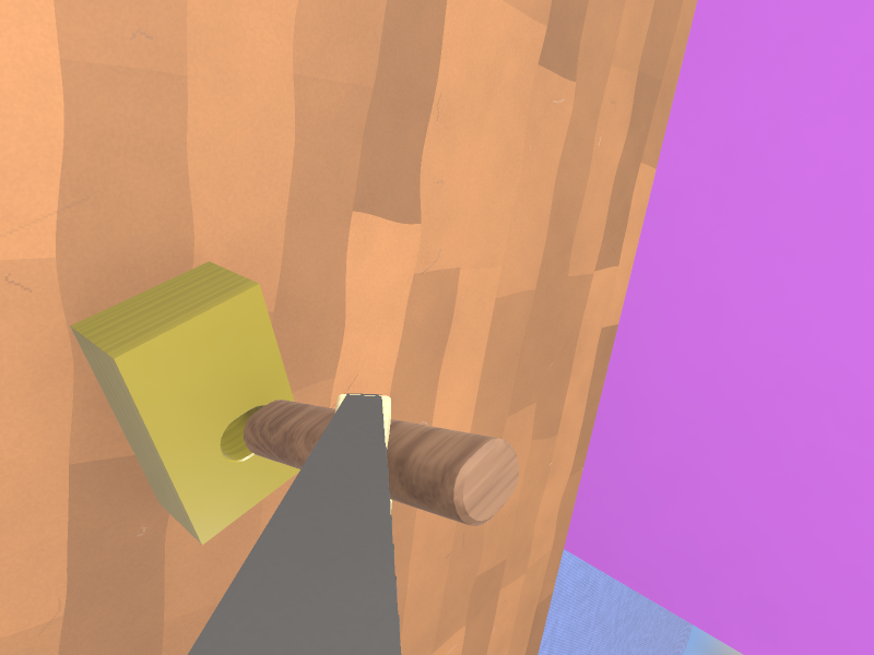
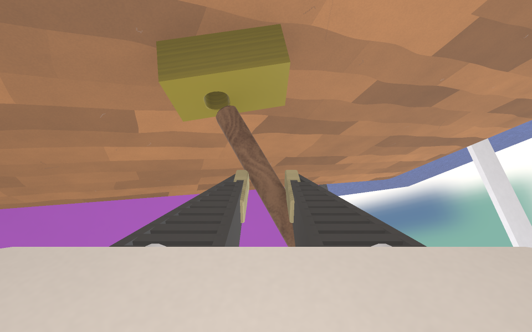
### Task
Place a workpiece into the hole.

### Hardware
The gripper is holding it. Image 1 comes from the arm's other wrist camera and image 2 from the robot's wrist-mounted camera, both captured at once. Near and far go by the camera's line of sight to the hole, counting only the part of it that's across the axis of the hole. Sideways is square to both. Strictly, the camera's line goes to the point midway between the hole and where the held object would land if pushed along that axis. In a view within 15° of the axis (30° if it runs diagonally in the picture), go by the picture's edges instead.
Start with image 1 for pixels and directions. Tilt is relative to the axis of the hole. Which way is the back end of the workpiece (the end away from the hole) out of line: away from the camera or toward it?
Toward it
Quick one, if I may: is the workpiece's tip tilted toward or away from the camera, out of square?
Away
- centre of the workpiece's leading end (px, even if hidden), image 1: [270, 427]
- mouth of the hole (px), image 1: [250, 433]
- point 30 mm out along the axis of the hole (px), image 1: [334, 493]
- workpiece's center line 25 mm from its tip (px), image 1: [331, 442]
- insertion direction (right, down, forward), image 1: [-0.74, -0.30, 0.60]
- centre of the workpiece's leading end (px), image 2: [225, 113]
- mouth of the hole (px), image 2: [216, 101]
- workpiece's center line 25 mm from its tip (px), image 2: [251, 157]
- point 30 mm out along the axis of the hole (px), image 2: [225, 161]
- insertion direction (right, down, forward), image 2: [-0.18, -0.93, 0.32]
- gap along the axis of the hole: 5.6 mm
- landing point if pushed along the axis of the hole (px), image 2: [224, 103]
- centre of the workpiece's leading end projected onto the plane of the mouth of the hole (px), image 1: [256, 417]
